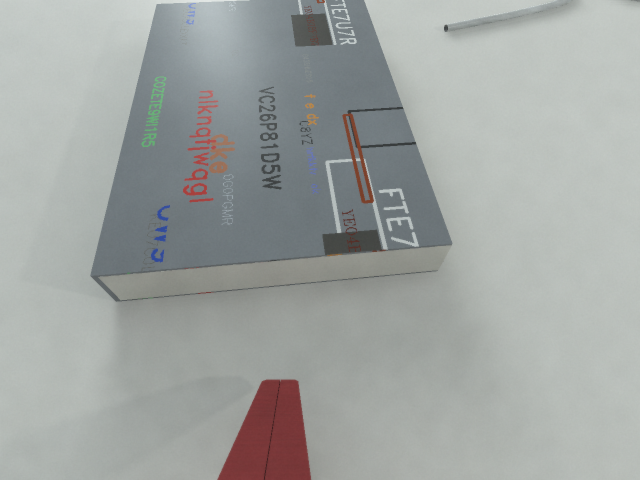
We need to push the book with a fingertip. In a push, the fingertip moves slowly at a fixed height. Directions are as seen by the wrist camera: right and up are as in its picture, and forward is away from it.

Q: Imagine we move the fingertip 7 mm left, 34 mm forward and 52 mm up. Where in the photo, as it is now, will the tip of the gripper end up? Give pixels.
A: (272, 221)

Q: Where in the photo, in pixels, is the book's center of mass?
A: (269, 111)

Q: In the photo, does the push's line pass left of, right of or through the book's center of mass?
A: Through it

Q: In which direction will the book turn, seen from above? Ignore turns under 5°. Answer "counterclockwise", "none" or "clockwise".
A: none
